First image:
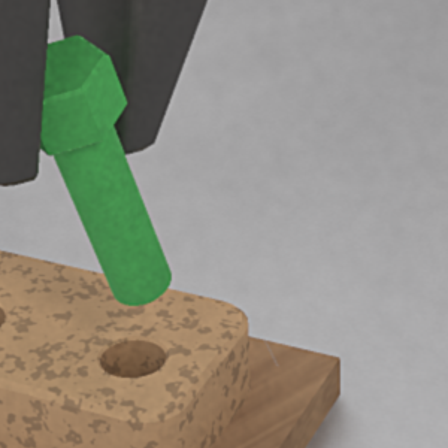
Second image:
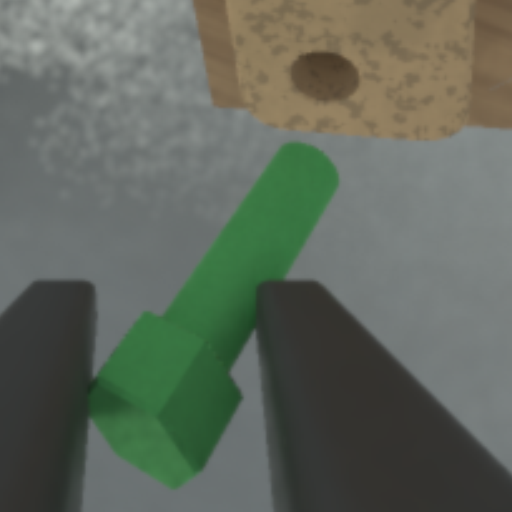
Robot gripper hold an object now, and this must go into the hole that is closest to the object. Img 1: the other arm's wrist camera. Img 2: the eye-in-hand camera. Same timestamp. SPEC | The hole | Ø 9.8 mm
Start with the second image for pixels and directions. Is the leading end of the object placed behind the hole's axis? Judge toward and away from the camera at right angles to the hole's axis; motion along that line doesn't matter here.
yes

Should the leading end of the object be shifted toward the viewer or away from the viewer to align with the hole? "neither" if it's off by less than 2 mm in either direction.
toward

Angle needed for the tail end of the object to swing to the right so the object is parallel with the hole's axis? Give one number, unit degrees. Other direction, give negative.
+18

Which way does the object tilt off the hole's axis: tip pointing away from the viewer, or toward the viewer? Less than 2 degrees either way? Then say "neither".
away

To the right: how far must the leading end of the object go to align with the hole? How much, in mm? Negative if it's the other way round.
0
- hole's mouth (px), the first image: (133, 356)
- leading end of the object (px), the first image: (144, 289)
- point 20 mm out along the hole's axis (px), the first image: (124, 239)
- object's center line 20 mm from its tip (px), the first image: (102, 188)
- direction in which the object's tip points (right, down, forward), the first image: [0.24, 0.76, 0.60]
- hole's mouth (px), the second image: (324, 78)
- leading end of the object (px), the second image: (311, 163)
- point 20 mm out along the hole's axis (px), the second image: (307, 192)
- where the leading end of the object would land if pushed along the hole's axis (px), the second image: (322, 93)
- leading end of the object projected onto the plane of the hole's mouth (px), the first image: (149, 363)
